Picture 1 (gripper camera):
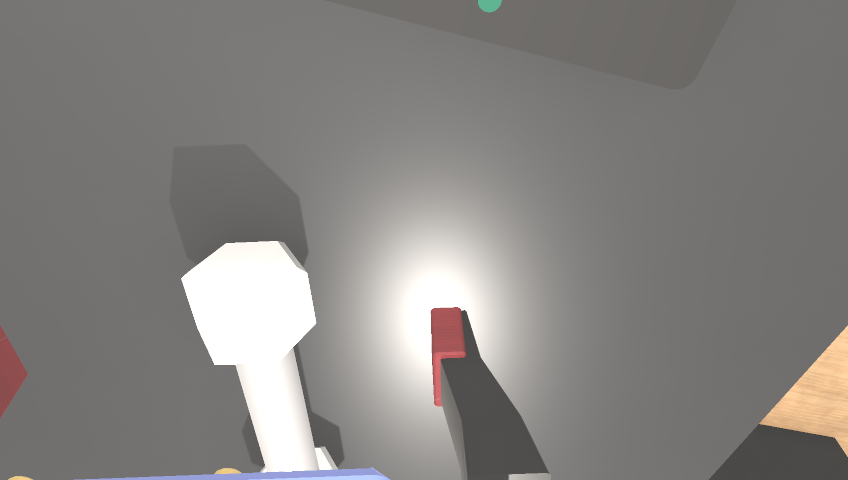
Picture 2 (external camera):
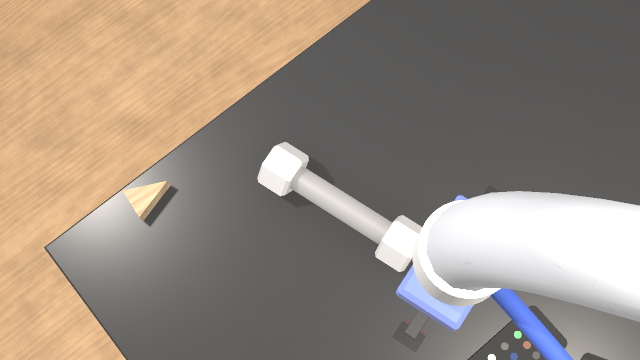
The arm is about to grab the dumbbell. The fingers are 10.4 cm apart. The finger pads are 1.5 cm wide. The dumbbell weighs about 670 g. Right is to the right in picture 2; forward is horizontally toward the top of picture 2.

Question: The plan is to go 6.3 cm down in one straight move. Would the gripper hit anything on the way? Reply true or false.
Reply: false
